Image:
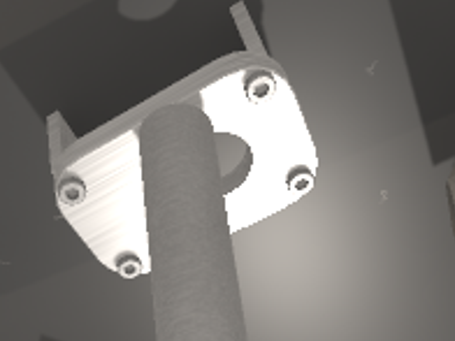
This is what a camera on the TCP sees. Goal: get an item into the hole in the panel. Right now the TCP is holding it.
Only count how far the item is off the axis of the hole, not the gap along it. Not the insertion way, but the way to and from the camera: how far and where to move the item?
12.0 mm farther from the camera

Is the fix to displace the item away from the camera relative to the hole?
Yes

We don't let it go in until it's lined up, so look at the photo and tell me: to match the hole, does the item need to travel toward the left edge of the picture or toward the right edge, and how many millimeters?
Toward the right edge, 5.8 mm

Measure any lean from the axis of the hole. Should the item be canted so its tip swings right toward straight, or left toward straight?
Left

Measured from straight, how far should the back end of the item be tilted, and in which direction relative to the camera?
8°, toward the camera
